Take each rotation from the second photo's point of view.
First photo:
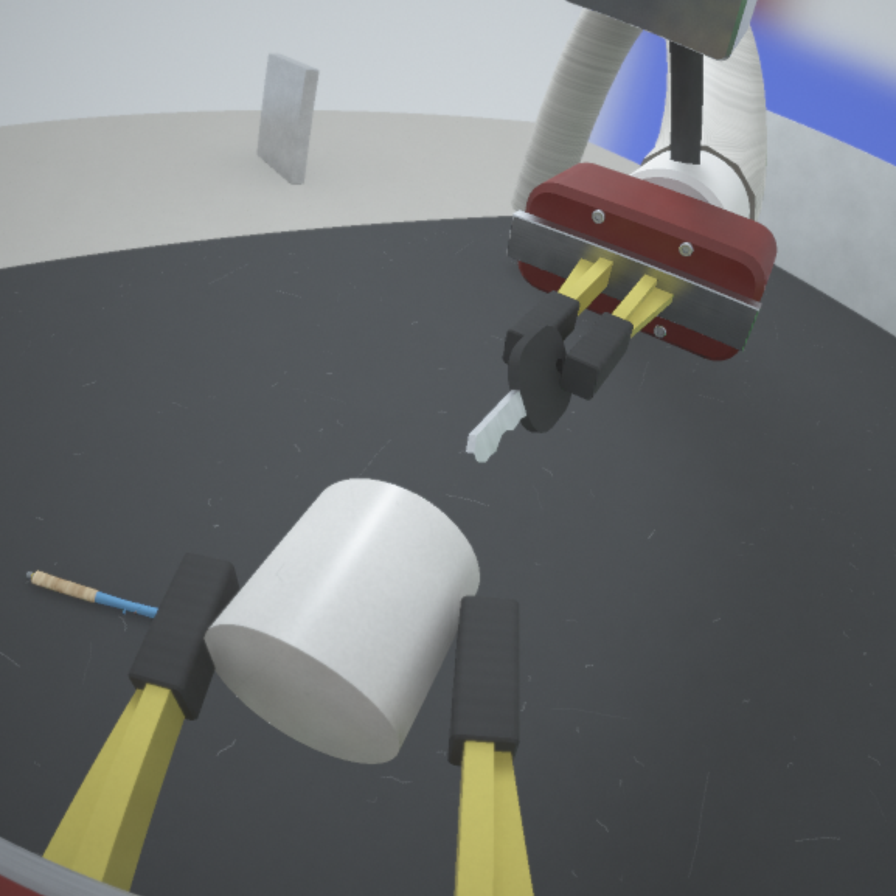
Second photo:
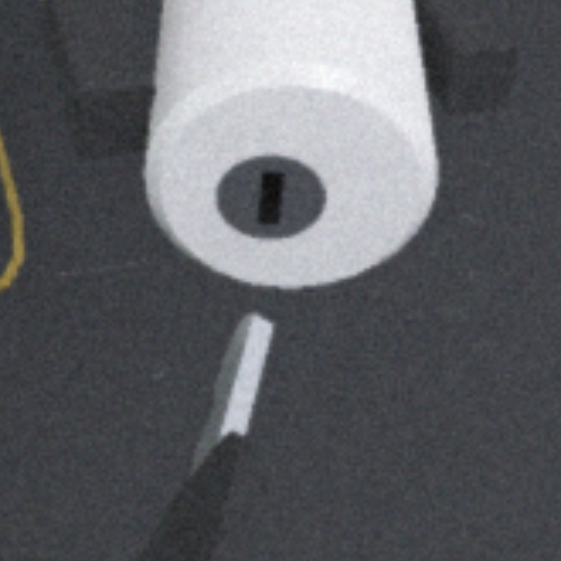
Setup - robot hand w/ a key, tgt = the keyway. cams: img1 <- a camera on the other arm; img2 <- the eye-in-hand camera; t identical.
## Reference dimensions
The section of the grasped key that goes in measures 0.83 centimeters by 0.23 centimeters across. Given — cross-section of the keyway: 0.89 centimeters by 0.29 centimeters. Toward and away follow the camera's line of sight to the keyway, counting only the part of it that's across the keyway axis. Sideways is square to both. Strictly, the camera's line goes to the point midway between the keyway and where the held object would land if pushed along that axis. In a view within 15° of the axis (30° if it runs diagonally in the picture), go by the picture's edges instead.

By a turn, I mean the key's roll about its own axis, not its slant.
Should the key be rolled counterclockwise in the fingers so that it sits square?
Yes
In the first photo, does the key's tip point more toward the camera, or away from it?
Toward
